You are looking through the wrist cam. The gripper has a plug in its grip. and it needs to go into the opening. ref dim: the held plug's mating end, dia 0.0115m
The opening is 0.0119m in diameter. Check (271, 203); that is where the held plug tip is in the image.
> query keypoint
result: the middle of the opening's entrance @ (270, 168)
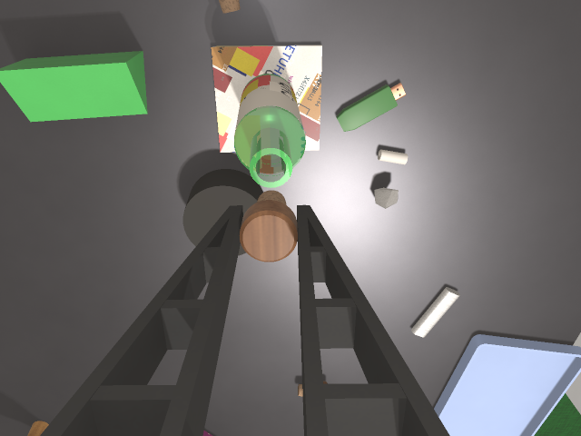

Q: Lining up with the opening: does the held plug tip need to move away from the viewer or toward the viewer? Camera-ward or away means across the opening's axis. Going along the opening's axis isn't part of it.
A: Away

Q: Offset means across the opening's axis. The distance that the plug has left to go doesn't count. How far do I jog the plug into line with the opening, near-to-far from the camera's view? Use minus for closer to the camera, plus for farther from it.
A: +1.7 mm
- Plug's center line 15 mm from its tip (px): (269, 223)
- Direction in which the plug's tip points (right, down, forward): [0.00, -0.42, 0.91]
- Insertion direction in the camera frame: [-0.05, -0.49, 0.87]
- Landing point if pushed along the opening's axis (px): (270, 164)
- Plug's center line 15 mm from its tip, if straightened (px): (272, 226)
